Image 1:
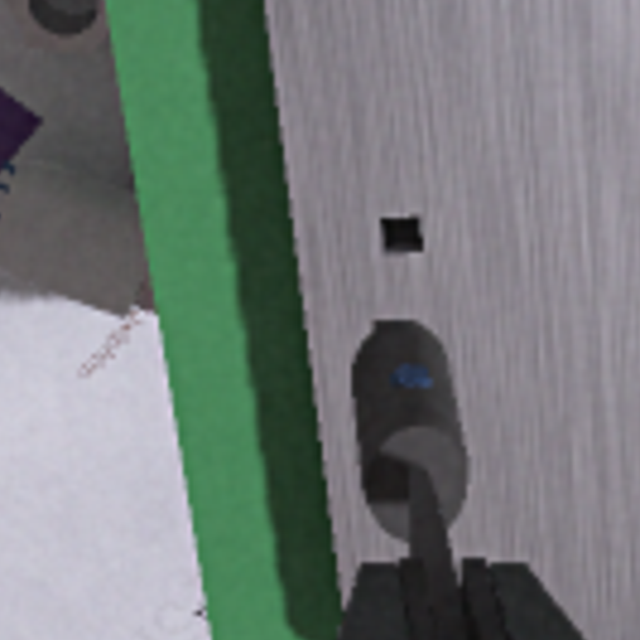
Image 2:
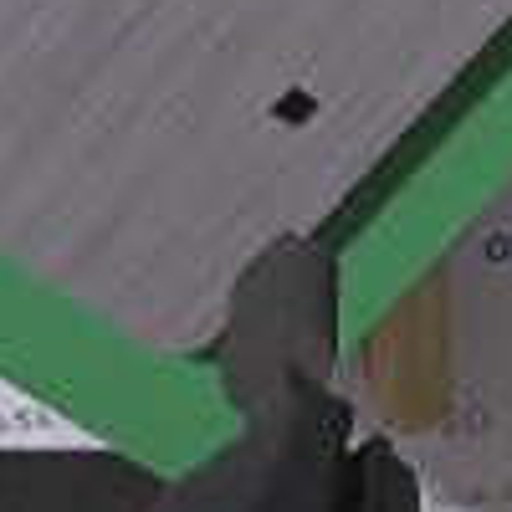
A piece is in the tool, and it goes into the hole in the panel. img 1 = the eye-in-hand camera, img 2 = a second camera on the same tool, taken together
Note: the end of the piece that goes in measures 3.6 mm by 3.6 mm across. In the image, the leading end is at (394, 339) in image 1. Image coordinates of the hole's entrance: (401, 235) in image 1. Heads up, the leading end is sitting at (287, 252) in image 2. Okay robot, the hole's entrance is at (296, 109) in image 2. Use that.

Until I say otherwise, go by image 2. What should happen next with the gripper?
Tilt the piece's rear end 5° to the right and 2° away from the viewer, pivoting on its leading end. Twist it 7° anticlockwise, as seen from its rear end. Shift the piece 2.5 mm to the right and 2.6 mm toward the viewer. Then guide it straight in.
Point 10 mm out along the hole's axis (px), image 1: (401, 290)
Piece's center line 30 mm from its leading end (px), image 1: (428, 561)
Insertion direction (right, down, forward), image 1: [0.09, -0.41, 0.91]
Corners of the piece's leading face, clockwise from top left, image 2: (259, 251), (288, 226), (316, 253), (287, 277)
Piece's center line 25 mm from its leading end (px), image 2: (276, 400)
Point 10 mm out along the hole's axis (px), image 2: (302, 153)
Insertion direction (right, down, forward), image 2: [-0.18, -0.38, 0.91]
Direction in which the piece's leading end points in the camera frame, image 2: [-0.09, -0.35, 0.93]
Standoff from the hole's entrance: 24.0 mm
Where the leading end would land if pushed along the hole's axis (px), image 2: (273, 135)
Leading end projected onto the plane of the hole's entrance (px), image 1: (396, 201)
